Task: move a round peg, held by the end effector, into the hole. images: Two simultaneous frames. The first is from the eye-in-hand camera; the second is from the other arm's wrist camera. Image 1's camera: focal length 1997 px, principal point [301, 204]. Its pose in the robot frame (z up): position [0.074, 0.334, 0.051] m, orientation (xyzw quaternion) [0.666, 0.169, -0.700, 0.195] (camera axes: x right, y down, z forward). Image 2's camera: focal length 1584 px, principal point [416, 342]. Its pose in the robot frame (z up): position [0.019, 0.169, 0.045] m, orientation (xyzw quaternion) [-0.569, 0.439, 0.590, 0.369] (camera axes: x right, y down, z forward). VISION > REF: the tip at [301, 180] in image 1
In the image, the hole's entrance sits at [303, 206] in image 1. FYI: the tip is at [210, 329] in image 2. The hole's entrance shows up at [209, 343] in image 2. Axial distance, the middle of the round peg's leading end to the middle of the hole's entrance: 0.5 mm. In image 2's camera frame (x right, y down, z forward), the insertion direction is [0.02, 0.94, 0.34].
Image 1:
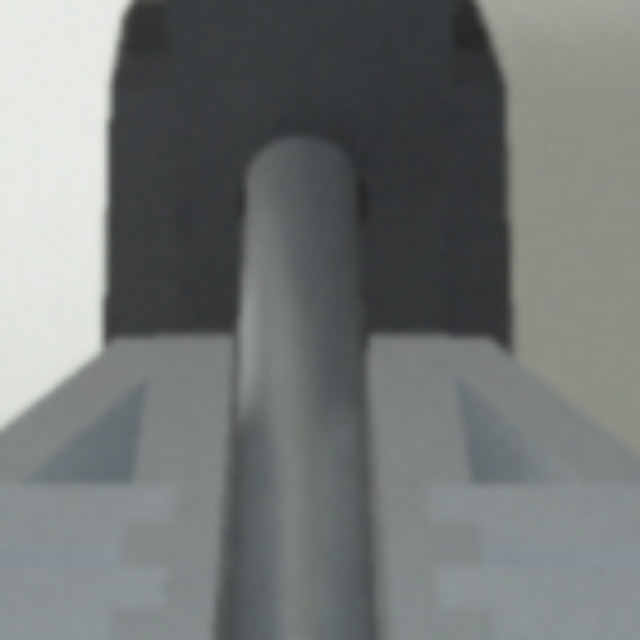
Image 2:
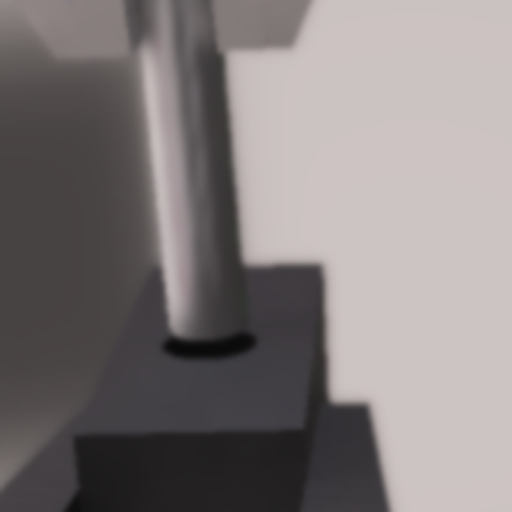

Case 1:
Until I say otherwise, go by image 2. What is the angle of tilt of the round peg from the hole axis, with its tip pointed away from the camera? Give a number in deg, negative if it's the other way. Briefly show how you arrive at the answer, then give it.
Tip at [210, 329]
20 mm back along its center line: [184, 63]
If it were straight, that would be at [192, 61]
The difference has a component of 1.7 px nearer to the camera
At about 2.48 px/mm, that's 1.7 / 2.48 = 0.7 mm
Its rear end leans asin(0.7 / 20) = 2° that way, so its tip points further from the camera
Final answer: 2

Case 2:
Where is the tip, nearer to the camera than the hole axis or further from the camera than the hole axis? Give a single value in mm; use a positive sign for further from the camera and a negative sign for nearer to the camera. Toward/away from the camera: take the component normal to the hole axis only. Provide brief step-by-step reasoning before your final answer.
Image 2: tip at [210, 329], hole at [209, 343]
Image 1: tip at [301, 180], hole at [303, 206]
Let g be the gap along the axis, d the offset away from image 2's camera, and s the offset to the right in image 2
s ≈ 0.1 mm
In image 2 it looks 1.1 mm out along the axis: 0.94 g + 0.34 d = 1.1
In image 1 it looks -1.4 mm out along the axis: 0.5 g - 0.86 d - 0.08 s = -1.4
Solving: g = 0.5 mm, d = 1.9 mm
Final answer: 1.9

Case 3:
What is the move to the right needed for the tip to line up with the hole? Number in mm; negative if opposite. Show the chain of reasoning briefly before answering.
Tip at [210, 329], hole at [209, 343]
Gap along the axis ≈ 0.5 mm
Pushed straight in, it lands at [211, 335]
Its miss has a component of 1.8 px to the right
Scale that way ≈ 13.59 px/mm
Offset = 1.8 / 13.59 = 0.1 mm
Final answer: -0.1
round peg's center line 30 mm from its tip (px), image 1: [301, 560]
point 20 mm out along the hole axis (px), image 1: [313, 424]
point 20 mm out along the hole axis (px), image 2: [191, 72]
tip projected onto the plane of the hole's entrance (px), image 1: [301, 176]
